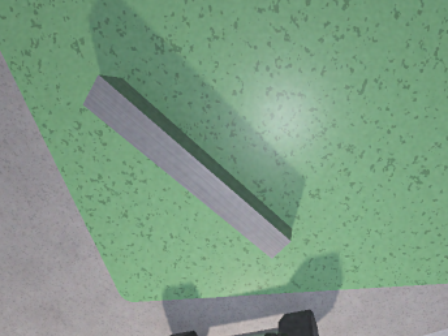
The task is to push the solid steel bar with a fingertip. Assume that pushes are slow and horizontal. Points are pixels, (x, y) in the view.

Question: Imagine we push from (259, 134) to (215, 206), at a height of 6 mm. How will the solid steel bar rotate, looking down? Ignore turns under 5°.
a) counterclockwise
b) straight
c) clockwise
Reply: c

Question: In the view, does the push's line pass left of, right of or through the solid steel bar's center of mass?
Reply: Right of it

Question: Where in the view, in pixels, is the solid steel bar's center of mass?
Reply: (203, 176)

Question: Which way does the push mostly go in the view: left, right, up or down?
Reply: down
